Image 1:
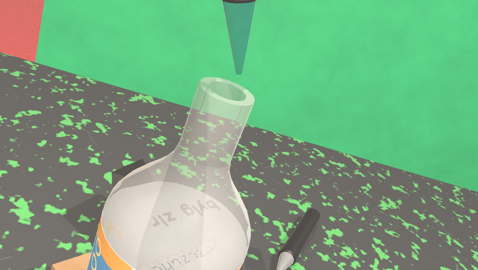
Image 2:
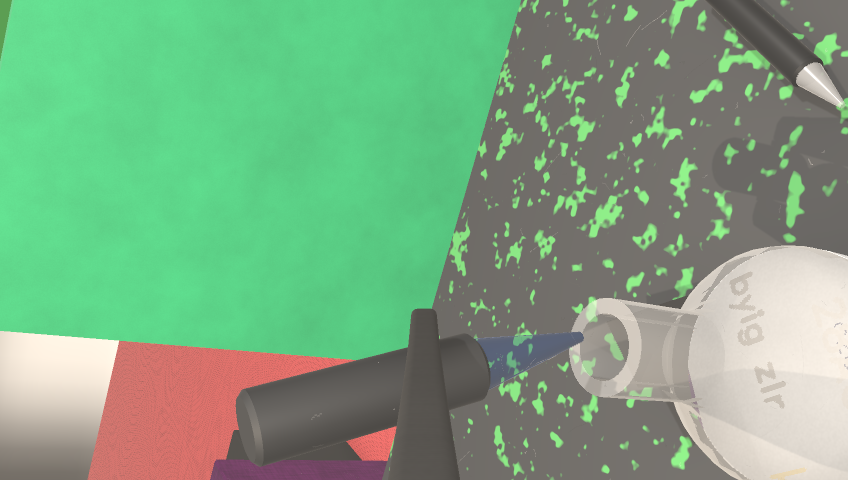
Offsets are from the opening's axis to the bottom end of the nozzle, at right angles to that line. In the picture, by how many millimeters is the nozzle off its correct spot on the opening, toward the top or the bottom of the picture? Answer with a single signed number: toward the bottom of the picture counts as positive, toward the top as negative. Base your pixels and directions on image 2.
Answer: -2 mm
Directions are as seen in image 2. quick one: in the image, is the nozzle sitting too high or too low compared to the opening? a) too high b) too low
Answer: a
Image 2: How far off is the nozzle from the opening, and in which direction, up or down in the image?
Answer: 2 mm up
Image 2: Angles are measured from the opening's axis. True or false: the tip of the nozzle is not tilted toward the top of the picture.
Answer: False
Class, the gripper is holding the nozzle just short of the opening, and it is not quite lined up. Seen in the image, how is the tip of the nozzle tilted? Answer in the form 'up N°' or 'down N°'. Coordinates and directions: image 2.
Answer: up 18°
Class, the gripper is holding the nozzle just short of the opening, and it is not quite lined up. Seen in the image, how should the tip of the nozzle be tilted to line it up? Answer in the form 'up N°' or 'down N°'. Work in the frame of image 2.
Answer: down 18°
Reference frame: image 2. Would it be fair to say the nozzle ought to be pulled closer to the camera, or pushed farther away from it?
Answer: pushed
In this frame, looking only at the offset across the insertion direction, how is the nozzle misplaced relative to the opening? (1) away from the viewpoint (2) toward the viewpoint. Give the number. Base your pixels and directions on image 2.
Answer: 2
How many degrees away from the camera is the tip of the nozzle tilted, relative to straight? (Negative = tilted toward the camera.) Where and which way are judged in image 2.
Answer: -7°
